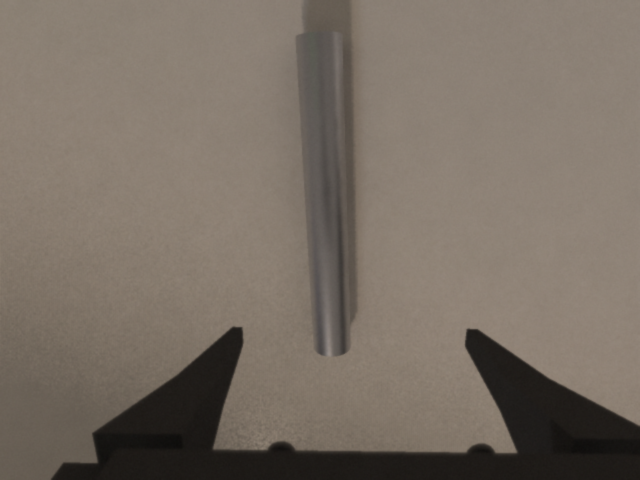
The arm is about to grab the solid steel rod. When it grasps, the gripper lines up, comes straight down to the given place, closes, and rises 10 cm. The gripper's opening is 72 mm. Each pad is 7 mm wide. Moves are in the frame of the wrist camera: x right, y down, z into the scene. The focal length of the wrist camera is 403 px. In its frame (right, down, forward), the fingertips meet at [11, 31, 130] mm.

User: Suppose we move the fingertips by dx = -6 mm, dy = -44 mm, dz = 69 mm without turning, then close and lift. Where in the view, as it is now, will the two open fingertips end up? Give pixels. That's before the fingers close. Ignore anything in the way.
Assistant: [257, 212] and [403, 213]

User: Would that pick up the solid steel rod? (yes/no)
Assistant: yes
